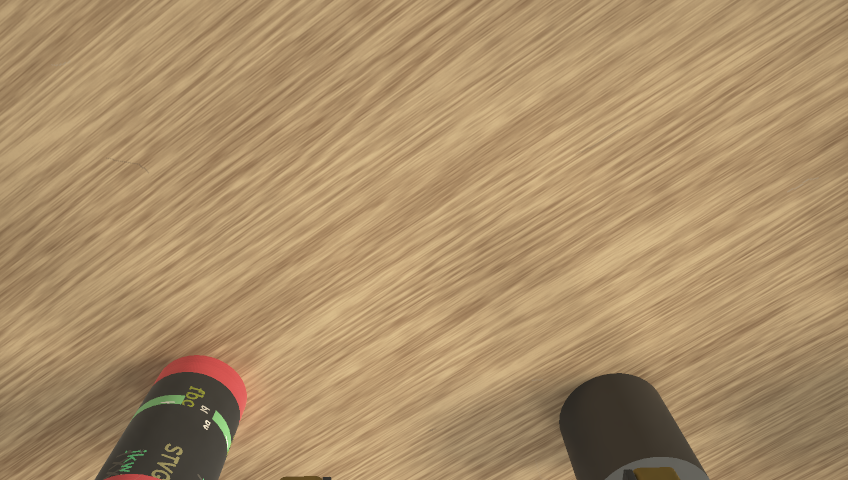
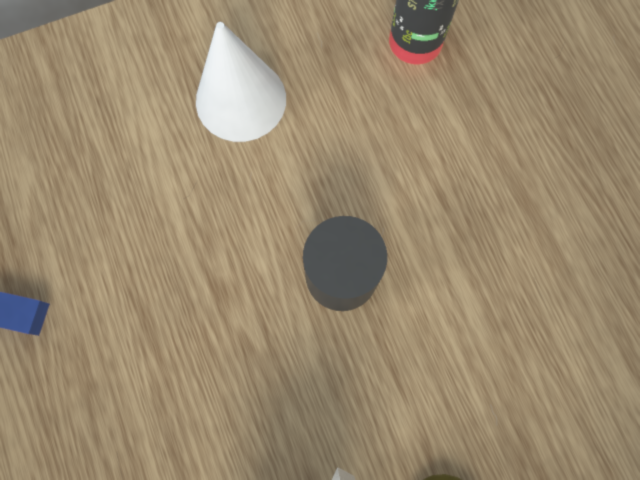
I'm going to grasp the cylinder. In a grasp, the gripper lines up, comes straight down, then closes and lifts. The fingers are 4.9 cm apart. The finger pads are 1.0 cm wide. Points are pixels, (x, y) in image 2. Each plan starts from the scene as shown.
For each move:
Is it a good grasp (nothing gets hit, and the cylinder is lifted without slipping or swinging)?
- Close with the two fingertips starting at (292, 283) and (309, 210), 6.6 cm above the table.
No.
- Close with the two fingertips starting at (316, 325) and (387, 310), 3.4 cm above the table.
No.
